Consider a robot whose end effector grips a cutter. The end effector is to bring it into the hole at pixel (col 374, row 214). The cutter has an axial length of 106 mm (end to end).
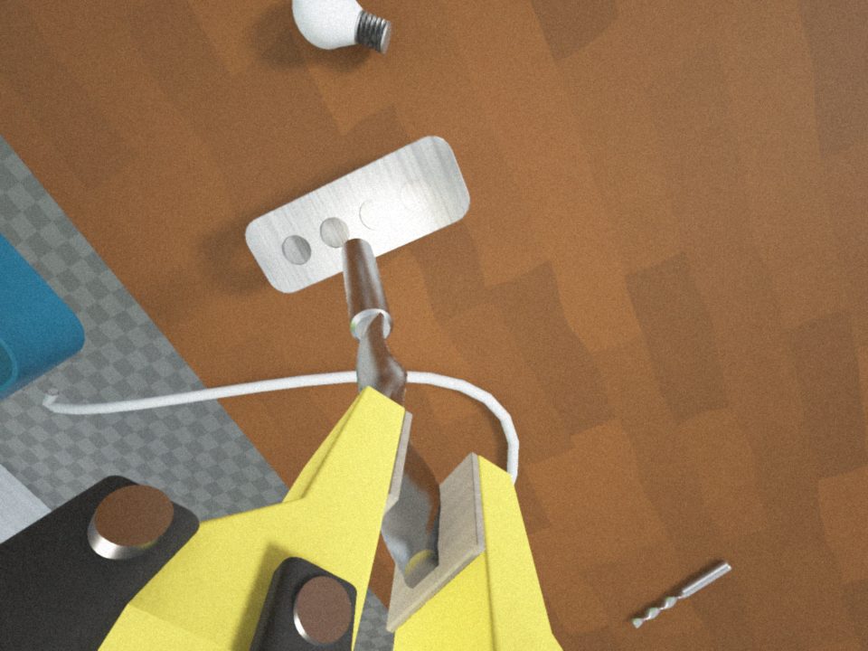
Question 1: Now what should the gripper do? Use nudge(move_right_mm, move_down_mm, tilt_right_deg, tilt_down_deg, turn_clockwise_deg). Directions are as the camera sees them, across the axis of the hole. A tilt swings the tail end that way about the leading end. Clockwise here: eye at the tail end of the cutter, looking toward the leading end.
nudge(-0.6, -8.2, -16, -13, 0)
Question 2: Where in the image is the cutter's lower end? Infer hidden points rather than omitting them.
[356, 251]
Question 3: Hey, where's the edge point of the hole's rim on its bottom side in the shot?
[375, 230]
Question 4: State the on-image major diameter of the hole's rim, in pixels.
33 px
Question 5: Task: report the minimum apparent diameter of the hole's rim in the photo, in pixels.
30 px
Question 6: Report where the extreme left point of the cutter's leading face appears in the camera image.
[344, 252]
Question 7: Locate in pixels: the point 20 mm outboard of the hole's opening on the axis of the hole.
[364, 220]
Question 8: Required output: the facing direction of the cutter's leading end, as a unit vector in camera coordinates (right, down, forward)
[-0.24, -0.56, 0.79]
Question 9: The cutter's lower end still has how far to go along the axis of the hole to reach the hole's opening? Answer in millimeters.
Can't tell exactly when looking along the axis: roughly 30 to 49 mm. A side view would settle it.
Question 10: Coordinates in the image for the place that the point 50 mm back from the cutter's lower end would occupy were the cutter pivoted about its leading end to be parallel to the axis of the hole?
[308, 293]
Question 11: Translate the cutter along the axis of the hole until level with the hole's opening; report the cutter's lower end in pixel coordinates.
[376, 234]
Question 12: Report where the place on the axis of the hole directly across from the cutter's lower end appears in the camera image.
[353, 227]
